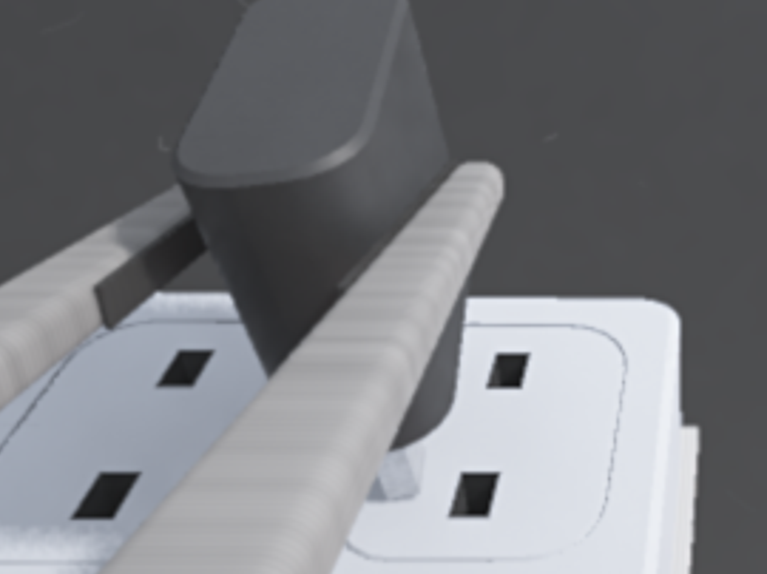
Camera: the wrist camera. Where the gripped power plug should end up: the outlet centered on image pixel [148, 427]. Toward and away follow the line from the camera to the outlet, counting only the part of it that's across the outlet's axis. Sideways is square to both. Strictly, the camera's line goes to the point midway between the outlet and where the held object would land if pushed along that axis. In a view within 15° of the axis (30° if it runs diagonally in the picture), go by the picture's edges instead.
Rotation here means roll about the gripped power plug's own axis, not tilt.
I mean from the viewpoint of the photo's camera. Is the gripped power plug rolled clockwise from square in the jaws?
no
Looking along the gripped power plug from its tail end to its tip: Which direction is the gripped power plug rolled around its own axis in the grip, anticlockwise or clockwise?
anticlockwise
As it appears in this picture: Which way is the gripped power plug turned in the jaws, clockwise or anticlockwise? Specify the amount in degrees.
11° anticlockwise
